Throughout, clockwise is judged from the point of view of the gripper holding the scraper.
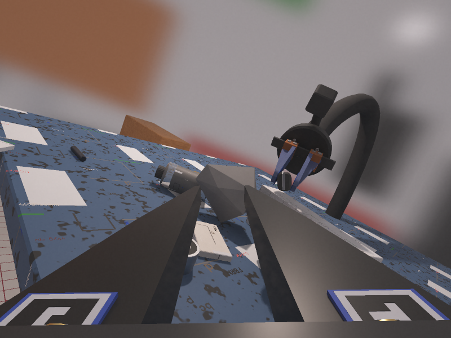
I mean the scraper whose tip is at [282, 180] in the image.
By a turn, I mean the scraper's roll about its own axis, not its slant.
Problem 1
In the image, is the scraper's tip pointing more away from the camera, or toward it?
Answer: toward

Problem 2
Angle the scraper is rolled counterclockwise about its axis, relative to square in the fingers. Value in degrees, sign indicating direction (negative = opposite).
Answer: -24.9
